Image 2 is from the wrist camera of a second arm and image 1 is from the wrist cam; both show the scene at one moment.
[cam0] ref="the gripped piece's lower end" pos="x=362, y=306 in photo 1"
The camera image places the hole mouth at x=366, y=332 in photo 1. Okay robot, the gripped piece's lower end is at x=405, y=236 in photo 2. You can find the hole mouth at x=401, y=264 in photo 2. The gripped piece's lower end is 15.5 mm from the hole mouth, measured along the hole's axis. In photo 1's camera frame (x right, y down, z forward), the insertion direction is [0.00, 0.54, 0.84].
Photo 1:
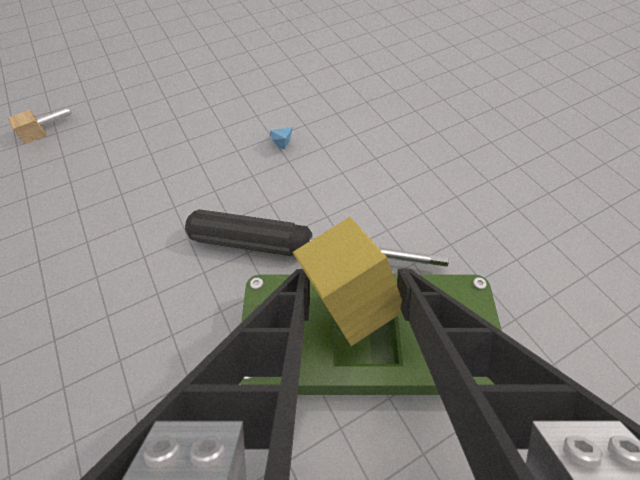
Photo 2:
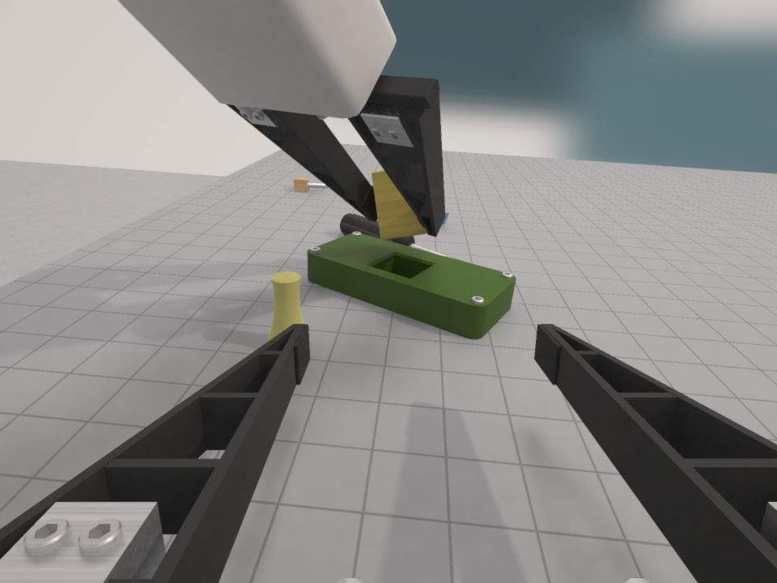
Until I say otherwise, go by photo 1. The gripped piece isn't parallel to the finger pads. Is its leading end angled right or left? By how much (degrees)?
right, 19 deg
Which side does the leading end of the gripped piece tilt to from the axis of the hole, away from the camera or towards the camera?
towards
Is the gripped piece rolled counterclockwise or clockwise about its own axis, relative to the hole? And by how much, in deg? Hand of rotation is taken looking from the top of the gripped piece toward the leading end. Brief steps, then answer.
Across its leading end, its midline runs from x=338, y=322 to x=386, y=290
Matched to the hole, that would run from x=335, y=310 to x=391, y=302
So it's rolled about 28° counterclockwise
So: counterclockwise, 28 deg
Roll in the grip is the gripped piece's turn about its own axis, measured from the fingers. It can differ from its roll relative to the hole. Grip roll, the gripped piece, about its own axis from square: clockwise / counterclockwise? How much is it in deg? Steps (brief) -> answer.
Across its leading end, its midline runs from x=338, y=322 to x=386, y=290
Square in the fingers, that would run from x=335, y=311 to x=391, y=301
So it's rolled about 27° counterclockwise
So: counterclockwise, 27 deg
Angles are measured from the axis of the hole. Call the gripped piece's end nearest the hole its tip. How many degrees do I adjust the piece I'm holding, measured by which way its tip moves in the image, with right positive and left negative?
-20°
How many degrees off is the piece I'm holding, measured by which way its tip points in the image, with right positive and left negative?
20°
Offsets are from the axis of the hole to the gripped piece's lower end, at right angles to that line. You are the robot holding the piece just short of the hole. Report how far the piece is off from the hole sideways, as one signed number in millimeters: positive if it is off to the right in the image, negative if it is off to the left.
-4.3 mm
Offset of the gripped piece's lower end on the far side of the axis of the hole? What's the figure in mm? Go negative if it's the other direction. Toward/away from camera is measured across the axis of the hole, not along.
5.4
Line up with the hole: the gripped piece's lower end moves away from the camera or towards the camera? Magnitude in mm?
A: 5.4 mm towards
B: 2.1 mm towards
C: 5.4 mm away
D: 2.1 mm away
A
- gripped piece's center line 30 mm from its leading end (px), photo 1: x=343, y=266
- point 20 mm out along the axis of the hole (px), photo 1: x=370, y=316
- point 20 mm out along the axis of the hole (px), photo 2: x=404, y=232
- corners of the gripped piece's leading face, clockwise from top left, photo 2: x=382, y=239, x=386, y=238, x=426, y=232, x=425, y=233
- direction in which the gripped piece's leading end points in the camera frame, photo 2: [0.14, 0.98, 0.14]
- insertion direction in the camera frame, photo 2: [-0.06, 0.90, 0.43]
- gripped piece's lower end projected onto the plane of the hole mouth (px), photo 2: x=403, y=260
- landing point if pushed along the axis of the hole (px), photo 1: x=360, y=319
